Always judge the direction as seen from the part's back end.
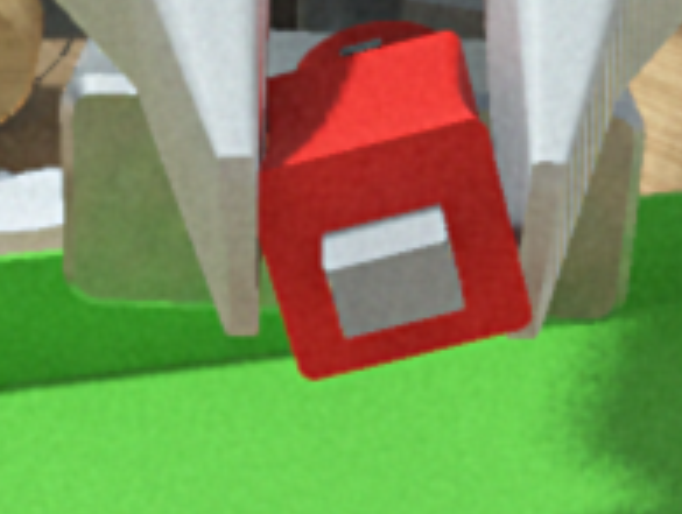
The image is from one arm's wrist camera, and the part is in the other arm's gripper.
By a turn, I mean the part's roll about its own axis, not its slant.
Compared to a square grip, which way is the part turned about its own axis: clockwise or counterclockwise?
Clockwise
